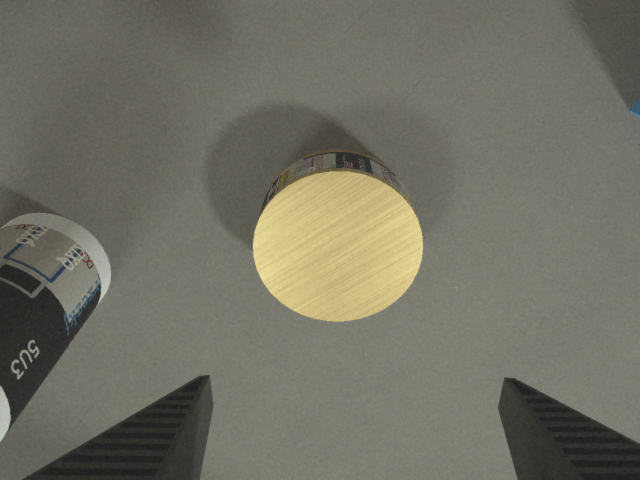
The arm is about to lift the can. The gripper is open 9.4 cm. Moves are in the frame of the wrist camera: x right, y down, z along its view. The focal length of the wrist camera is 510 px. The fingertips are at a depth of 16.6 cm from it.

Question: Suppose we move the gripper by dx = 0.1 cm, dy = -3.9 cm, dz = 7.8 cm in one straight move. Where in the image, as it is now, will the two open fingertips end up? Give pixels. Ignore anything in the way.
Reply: [248, 260] and [445, 261]

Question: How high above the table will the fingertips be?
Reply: 4.8 cm

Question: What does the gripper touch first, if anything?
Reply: Nothing

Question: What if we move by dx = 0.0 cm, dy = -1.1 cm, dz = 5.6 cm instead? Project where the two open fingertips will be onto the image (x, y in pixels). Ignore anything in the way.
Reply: [238, 326] and [455, 328]

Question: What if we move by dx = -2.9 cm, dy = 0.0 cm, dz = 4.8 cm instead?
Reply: [168, 356] and [391, 358]

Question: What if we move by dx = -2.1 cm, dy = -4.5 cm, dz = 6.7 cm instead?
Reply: [197, 248] and [402, 249]

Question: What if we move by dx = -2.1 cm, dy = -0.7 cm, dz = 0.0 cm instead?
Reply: [147, 370] and [436, 372]

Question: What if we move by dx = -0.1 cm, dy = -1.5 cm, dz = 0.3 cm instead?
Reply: [209, 342] and [494, 344]

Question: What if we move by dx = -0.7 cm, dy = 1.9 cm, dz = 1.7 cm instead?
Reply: [203, 429] and [465, 431]
